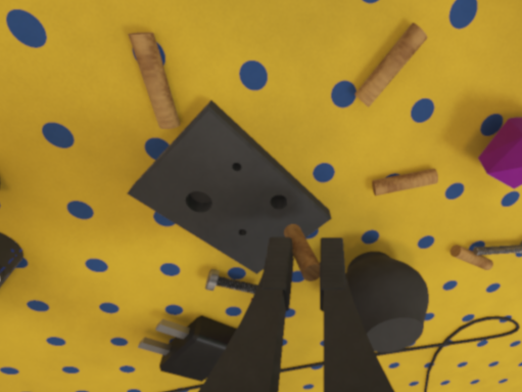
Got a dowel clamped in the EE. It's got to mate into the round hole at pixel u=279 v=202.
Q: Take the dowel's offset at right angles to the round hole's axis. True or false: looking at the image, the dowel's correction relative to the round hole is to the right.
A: False
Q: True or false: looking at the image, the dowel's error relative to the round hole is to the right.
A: True
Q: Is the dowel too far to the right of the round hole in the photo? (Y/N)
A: Y
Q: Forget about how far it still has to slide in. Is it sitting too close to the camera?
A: No
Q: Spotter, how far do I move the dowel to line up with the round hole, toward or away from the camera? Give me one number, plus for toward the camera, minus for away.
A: +8.0 mm
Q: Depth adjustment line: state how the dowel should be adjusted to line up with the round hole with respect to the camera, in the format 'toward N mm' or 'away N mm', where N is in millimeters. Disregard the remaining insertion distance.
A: toward 8.0 mm
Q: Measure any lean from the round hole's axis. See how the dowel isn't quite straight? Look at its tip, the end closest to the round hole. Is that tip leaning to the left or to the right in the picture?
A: Left
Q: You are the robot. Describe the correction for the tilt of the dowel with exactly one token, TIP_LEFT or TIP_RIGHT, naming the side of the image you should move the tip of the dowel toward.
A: TIP_RIGHT
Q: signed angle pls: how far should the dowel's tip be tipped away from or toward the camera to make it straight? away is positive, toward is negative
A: -8°
